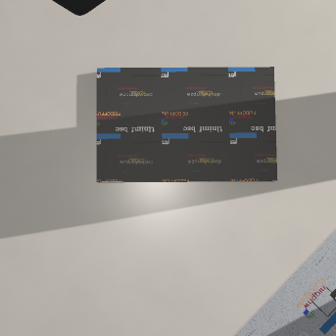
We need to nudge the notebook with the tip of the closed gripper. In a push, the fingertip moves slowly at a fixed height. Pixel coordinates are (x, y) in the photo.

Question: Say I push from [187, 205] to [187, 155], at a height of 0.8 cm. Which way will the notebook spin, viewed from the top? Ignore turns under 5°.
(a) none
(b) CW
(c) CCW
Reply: a

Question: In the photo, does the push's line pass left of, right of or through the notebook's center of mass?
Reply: Through it

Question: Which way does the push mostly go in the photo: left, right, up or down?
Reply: up
